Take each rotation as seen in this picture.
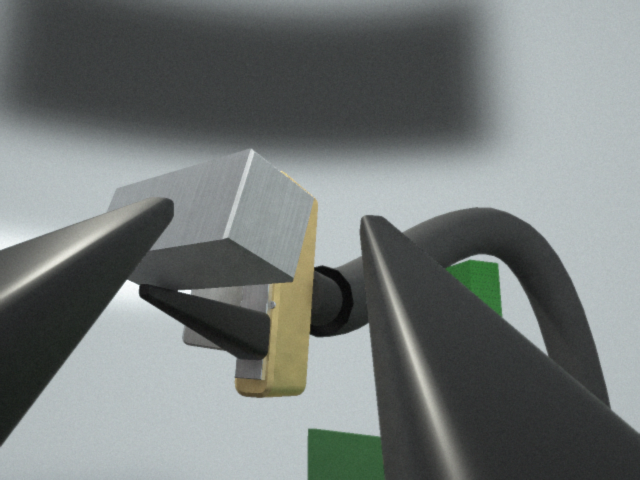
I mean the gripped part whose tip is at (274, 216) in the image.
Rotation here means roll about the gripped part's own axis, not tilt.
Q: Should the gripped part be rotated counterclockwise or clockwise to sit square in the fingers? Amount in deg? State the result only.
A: 14 deg counterclockwise
